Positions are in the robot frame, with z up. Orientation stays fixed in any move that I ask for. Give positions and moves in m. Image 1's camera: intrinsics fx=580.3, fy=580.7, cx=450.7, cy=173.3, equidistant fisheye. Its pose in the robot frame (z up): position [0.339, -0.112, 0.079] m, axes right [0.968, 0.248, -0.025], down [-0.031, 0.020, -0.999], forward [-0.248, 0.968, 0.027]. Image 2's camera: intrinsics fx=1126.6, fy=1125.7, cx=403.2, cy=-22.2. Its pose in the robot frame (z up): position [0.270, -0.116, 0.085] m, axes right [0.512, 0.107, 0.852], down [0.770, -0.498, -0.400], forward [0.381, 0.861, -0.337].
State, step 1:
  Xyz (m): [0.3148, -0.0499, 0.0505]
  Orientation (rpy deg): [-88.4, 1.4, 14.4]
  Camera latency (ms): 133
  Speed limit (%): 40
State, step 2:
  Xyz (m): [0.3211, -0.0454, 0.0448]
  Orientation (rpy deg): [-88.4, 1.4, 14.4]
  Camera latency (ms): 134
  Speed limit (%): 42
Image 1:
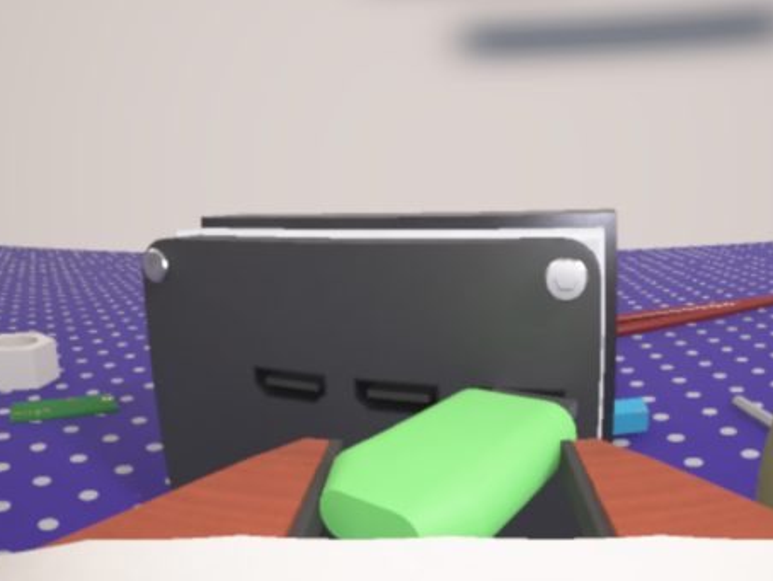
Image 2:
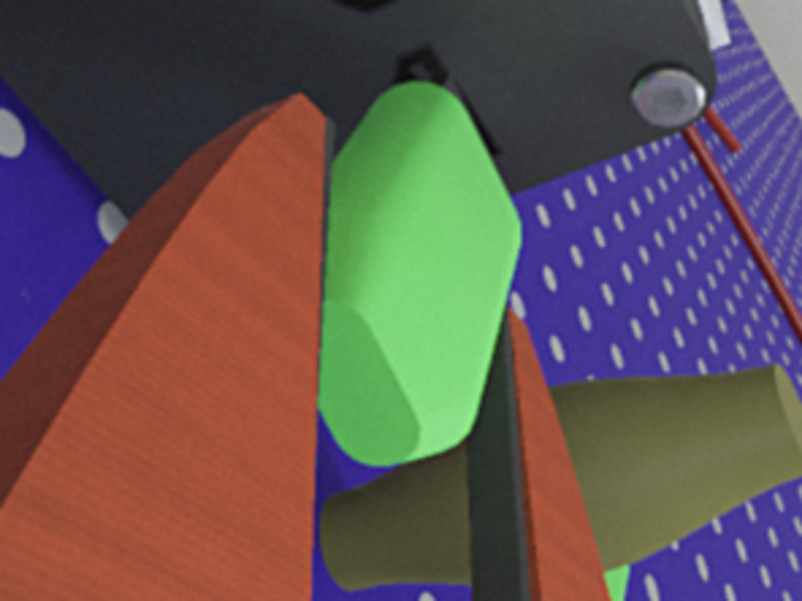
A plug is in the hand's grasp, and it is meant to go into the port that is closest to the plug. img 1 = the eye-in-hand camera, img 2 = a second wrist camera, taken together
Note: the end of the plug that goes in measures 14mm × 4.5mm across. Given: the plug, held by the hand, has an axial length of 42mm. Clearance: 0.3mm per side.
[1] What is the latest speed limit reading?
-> 42%
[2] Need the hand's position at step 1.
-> [0.3148, -0.0499, 0.0505]
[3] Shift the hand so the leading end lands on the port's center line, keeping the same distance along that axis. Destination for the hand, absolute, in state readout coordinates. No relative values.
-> [0.3181, -0.0454, 0.0441]
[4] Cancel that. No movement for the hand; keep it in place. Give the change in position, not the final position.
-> [0.0000, 0.0000, 0.0000]
